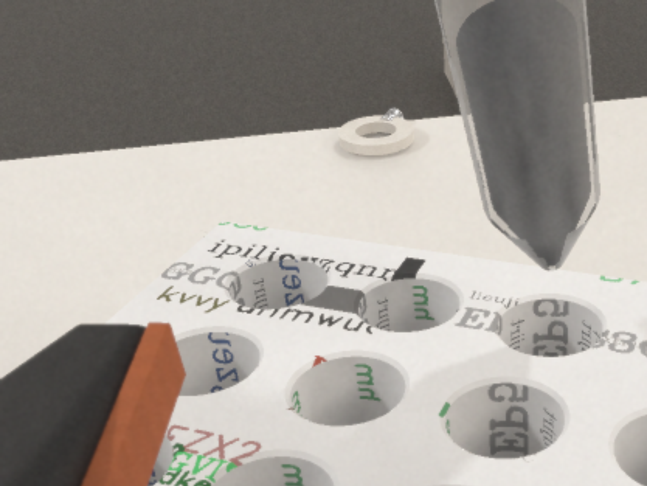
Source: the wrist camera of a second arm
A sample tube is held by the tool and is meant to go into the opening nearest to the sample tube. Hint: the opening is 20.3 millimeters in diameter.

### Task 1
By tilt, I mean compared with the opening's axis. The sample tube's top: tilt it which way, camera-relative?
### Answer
Away from the camera.
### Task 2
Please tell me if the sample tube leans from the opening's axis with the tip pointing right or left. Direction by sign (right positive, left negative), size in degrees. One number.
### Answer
6.1
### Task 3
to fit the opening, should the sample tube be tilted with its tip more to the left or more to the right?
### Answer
left
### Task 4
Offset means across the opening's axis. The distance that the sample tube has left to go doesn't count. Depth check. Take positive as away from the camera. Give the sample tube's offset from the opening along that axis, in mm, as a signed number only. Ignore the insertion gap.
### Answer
-2.8
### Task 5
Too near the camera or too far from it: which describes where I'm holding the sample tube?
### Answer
Too near the camera.
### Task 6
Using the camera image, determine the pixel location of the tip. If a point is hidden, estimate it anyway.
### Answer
(551, 259)
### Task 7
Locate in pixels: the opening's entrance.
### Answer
(549, 323)
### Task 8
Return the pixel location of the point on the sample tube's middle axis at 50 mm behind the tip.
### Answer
(515, 33)
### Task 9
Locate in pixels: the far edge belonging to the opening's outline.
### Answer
(550, 295)
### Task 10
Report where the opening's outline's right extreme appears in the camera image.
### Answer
(602, 324)
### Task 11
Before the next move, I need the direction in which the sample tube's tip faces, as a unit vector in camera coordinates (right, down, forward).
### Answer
[0.14, 0.52, 0.84]
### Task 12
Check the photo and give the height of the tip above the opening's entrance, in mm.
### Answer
15.6 mm
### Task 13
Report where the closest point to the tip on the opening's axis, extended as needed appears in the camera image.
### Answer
(550, 252)
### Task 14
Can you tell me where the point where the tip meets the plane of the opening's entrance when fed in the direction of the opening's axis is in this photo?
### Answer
(550, 331)
